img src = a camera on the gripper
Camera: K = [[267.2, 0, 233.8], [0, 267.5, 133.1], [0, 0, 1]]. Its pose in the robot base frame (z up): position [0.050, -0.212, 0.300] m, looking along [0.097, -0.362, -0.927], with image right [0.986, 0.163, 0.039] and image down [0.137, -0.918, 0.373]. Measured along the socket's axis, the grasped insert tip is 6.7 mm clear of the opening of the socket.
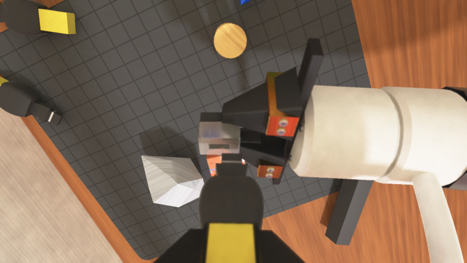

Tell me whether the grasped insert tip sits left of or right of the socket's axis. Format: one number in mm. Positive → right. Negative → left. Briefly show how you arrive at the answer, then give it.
Tip at (231, 156), socket at (219, 146)
Gap along the axis ≈ 6.7 mm
Pushed straight in, it lands at (231, 147)
Its miss has a component of 12.3 px right
Scale that way ≈ 1.51 px/mm
Offset = 12.3 / 1.51 = 8.1 mm
So: 8.1
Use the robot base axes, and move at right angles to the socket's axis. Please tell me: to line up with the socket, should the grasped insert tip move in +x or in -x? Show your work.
Move right ≈ -8.1 mm, along [0.99, 0.14, 0.01]
Move away from the camera ≈ -0.7 mm, along [0.13, -0.86, -0.50]
x: -8.1 × 0.99 + -0.7 × 0.13 = -8.1 mm
So: -x
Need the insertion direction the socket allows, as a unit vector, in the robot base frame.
[-0.06, 0.50, -0.87]
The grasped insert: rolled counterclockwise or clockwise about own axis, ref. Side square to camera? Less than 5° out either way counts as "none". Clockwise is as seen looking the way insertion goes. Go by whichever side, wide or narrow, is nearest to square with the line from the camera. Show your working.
Across its tip, its midline runs from (222, 155) to (241, 156)
Square to the camera, that would run from (222, 156) to (241, 156)
So it's rolled about 1° clockwise
So: none
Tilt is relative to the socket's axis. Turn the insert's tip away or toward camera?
toward
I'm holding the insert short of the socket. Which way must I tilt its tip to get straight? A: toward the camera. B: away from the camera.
A
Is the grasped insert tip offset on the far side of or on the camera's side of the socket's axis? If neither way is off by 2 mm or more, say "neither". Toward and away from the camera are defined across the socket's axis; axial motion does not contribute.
neither
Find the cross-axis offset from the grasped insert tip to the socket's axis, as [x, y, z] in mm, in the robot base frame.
[-8.1, -0.5, 0.3]
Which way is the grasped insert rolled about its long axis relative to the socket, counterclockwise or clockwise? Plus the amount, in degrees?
0°
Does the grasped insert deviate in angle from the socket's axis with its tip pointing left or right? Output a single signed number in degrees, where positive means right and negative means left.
1
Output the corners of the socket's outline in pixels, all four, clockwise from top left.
(208, 144), (229, 144), (229, 149), (209, 149)
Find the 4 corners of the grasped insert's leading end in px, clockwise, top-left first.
(222, 153), (241, 153), (241, 159), (222, 158)
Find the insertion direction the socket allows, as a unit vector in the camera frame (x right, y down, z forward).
[-0.01, -0.79, 0.62]
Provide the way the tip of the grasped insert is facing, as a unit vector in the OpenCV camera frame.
[0.00, -0.52, 0.86]
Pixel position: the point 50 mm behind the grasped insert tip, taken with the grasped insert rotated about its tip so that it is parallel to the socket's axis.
(232, 235)
